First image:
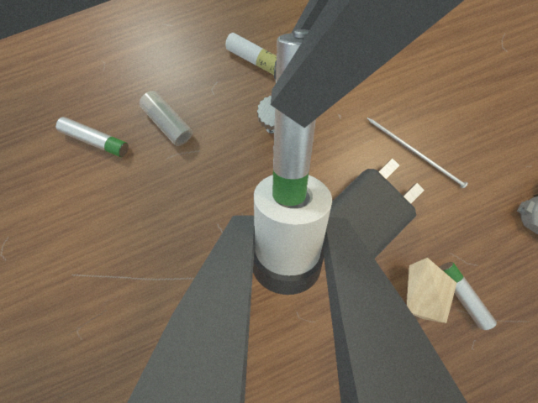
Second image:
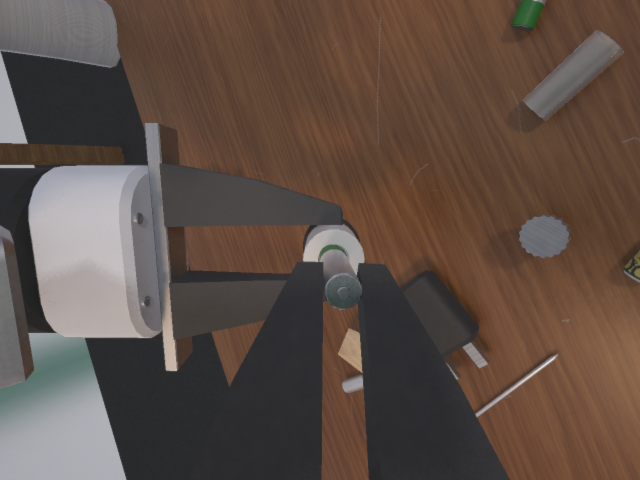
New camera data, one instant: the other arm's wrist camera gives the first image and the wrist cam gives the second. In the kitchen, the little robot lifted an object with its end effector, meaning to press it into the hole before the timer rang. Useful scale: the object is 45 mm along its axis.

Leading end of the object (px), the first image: [289, 195]
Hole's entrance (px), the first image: [292, 194]
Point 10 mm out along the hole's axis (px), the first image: [295, 169]
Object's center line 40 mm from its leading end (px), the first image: [300, 57]
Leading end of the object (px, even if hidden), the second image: [331, 257]
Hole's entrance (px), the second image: [333, 259]
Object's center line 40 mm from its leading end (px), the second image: [342, 287]
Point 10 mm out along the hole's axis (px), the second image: [334, 265]
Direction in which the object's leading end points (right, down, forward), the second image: [-0.04, -0.17, 0.98]
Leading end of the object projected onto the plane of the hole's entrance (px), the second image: [331, 256]
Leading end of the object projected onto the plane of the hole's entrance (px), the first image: [288, 196]
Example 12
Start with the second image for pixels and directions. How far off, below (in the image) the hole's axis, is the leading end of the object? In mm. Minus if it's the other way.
-1.2
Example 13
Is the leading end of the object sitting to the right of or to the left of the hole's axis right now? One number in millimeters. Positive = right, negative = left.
-0.8
